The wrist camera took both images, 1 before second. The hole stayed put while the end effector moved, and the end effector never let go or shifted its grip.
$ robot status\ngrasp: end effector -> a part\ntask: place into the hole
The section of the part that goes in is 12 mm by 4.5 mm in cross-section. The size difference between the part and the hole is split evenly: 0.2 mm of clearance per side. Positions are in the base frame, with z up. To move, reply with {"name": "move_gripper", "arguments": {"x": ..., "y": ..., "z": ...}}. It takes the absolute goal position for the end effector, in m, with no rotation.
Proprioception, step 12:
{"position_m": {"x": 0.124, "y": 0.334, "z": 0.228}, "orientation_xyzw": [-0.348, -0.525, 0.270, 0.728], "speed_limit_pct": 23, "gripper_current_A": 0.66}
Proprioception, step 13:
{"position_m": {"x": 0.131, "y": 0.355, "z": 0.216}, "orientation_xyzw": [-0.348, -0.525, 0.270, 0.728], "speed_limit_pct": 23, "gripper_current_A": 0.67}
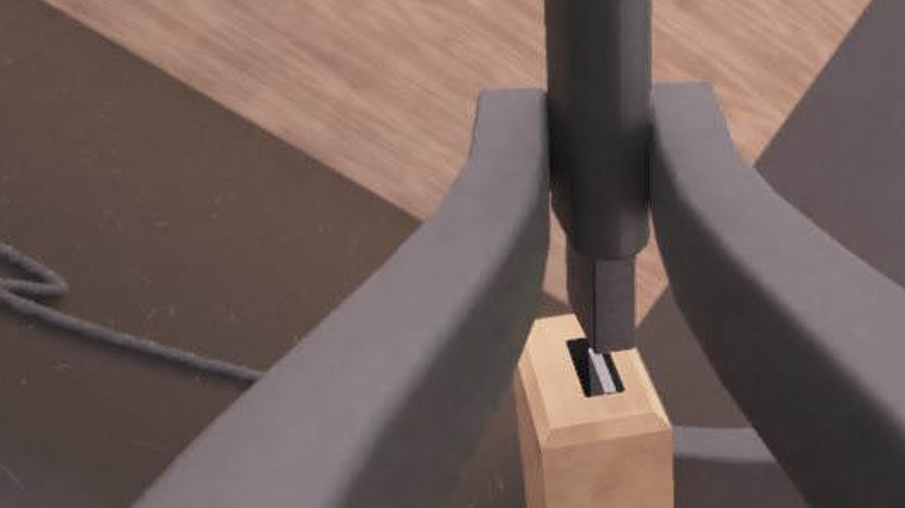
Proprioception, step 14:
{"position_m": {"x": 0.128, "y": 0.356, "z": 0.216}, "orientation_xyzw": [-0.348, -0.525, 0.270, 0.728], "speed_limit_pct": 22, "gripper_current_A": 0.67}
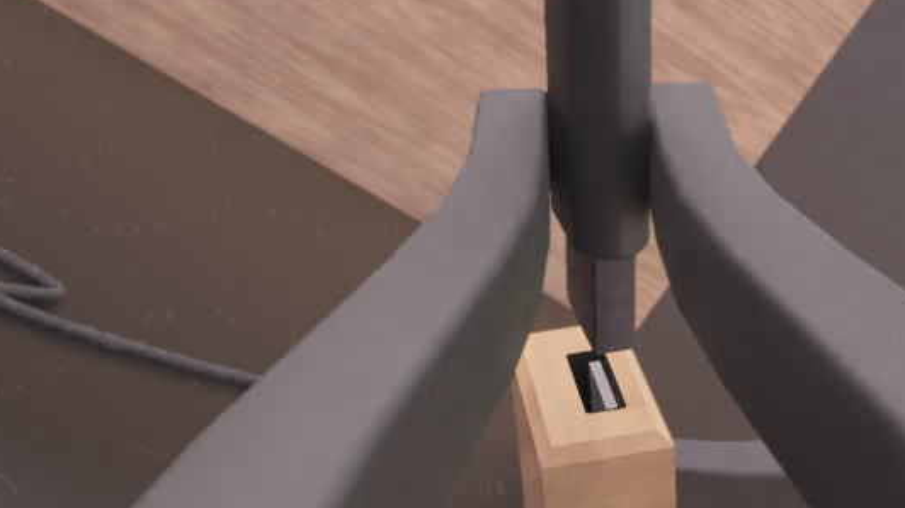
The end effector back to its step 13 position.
{"name": "move_gripper", "arguments": {"x": 0.131, "y": 0.355, "z": 0.216}}
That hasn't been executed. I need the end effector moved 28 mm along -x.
{"name": "move_gripper", "arguments": {"x": 0.100, "y": 0.356, "z": 0.216}}
